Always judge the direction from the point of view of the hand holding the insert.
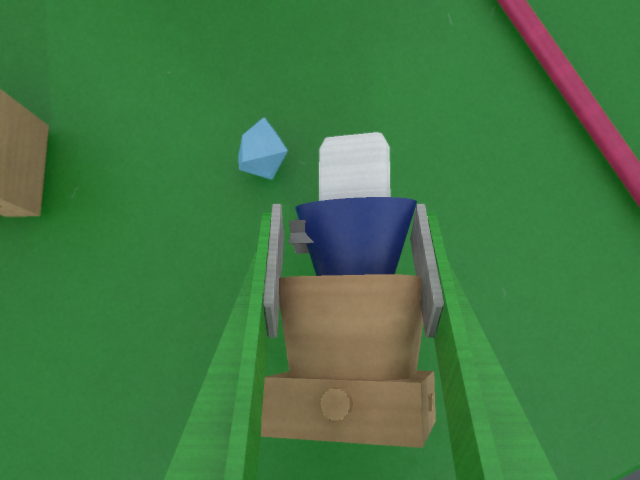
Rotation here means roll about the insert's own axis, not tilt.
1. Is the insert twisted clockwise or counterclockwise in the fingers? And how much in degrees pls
Counterclockwise, 16.6°
